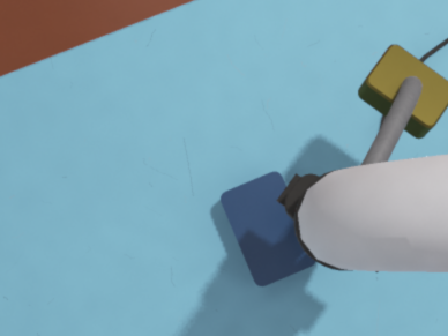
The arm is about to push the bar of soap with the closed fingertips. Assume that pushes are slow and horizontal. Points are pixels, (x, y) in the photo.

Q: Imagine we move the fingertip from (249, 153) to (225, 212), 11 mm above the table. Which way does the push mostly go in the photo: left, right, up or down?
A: down

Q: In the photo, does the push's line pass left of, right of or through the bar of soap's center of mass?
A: Left of it

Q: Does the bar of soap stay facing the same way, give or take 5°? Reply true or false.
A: false
